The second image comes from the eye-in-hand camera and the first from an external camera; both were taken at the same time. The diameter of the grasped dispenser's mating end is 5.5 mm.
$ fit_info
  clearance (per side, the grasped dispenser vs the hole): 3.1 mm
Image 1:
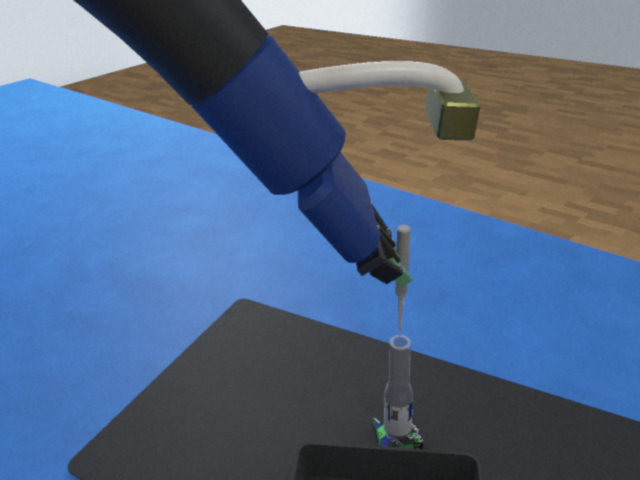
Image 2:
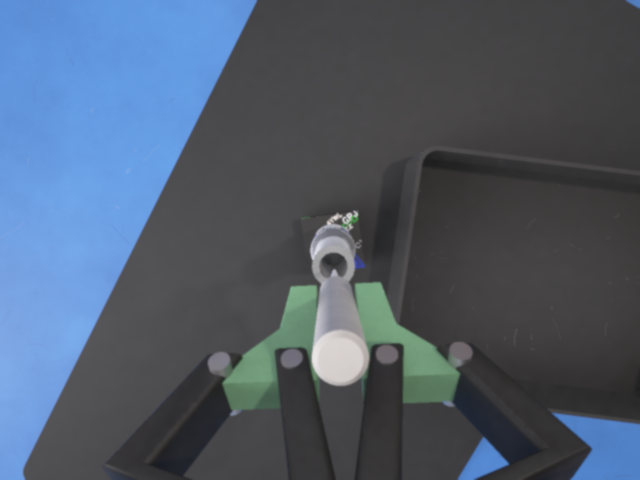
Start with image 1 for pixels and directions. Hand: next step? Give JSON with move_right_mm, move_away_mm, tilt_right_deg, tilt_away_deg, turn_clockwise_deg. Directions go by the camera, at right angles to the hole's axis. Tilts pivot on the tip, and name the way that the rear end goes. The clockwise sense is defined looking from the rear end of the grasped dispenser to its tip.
{"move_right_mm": 0.7, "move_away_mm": 0.4, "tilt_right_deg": -1, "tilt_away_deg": 0, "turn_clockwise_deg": 0}
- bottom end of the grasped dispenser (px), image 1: (399, 335)
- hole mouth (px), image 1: (400, 342)
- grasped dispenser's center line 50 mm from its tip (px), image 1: (401, 286)
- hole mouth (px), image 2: (333, 266)
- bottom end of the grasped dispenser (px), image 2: (334, 270)
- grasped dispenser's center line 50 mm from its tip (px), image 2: (336, 296)
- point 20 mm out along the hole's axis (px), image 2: (333, 274)
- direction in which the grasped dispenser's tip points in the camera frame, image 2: [0.01, -0.08, 1.00]
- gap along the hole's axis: 7 mm
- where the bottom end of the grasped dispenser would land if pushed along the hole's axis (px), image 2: (334, 268)
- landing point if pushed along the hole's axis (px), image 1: (399, 342)

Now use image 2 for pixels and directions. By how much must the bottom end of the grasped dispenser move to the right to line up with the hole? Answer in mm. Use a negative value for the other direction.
0
